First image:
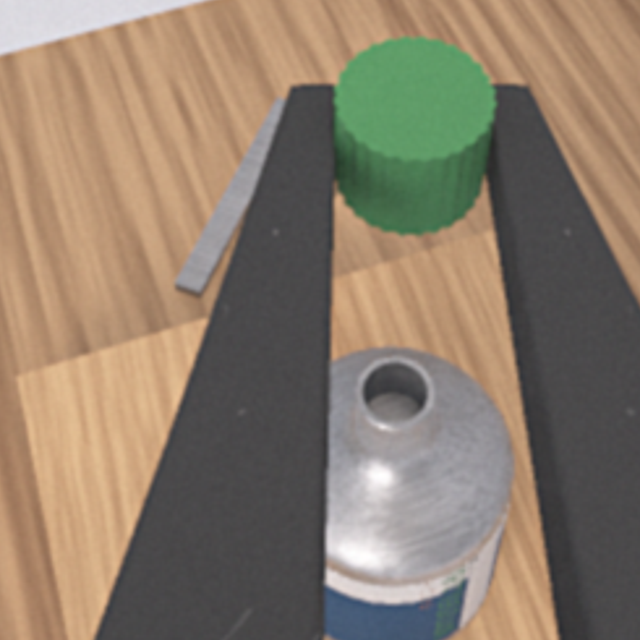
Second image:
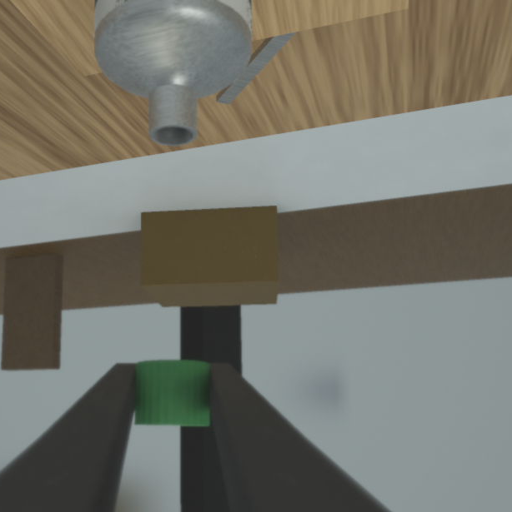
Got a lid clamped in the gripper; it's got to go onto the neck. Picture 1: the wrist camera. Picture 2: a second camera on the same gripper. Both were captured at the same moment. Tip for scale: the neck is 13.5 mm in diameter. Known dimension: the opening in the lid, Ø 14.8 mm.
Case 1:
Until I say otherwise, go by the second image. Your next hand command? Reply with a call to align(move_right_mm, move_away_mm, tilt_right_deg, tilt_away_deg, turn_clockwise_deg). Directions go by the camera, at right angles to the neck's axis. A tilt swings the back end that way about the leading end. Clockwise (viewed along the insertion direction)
align(0.1, 3.2, 1, 2, 0)
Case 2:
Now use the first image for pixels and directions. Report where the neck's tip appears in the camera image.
(395, 391)
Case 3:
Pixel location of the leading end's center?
(408, 173)
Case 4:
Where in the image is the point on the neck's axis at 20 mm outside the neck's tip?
(398, 329)
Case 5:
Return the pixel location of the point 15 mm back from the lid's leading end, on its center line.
(414, 98)
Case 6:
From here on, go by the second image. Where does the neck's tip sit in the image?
(173, 135)
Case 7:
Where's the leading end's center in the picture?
(172, 363)
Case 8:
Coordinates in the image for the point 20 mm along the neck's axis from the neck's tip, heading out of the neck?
(173, 205)
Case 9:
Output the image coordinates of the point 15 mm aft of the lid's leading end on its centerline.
(172, 423)
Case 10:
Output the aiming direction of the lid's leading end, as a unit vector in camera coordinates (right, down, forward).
[0.01, -0.98, 0.19]
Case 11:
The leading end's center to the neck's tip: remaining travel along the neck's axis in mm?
63.6 mm
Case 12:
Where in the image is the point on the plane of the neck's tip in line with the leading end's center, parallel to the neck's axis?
(172, 130)
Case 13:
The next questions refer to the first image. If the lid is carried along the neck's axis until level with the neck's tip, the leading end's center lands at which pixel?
(396, 409)
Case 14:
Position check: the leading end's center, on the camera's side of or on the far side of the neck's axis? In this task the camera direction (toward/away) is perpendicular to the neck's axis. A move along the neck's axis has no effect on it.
Camera's side
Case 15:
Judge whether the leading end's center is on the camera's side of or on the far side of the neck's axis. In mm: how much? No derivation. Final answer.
Camera's side, 3.2 mm
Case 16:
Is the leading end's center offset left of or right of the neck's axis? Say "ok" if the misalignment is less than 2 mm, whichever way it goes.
ok
